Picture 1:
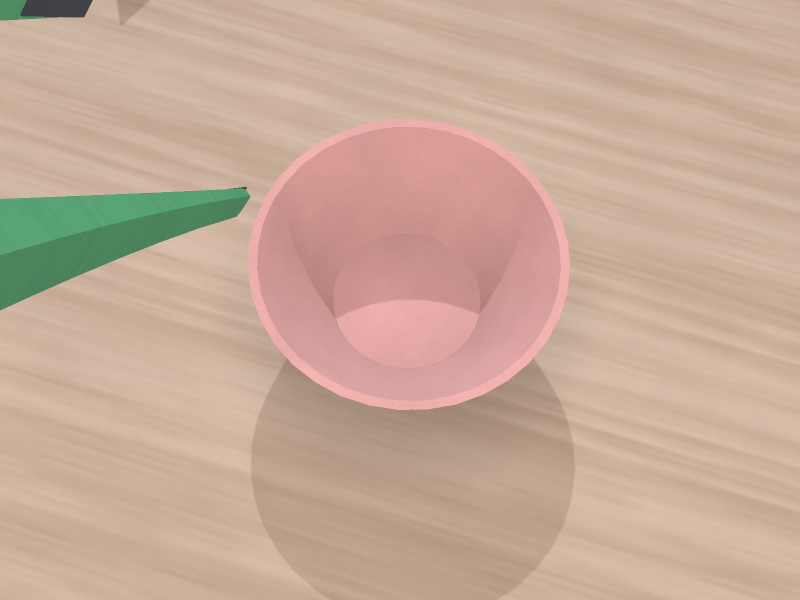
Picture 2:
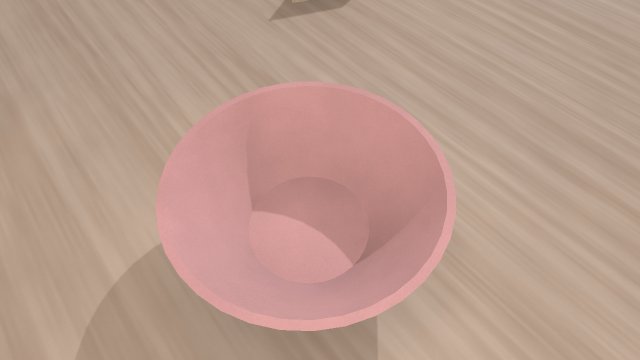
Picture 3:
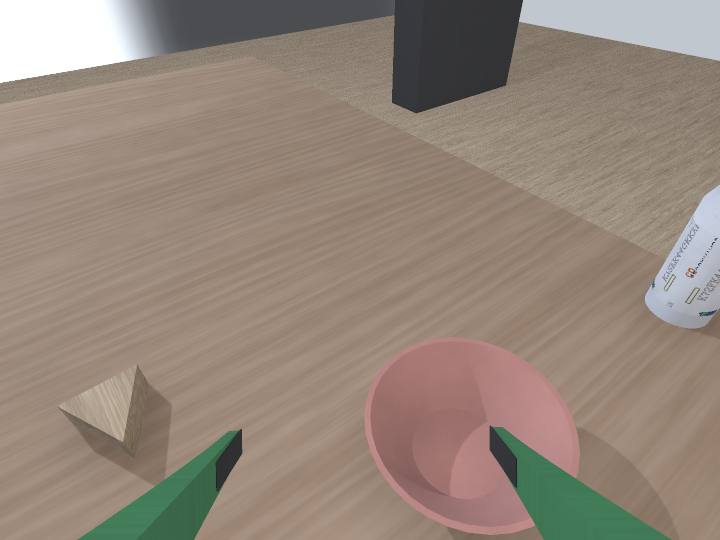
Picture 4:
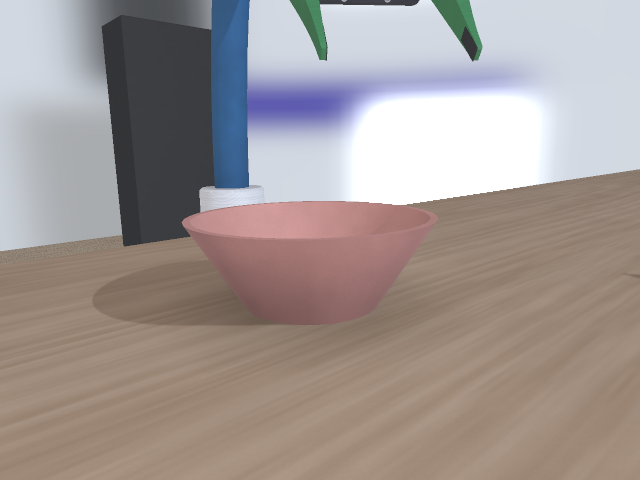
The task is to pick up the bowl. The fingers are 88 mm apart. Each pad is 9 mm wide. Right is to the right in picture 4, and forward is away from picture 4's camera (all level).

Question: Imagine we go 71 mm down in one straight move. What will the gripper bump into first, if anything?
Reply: Nothing
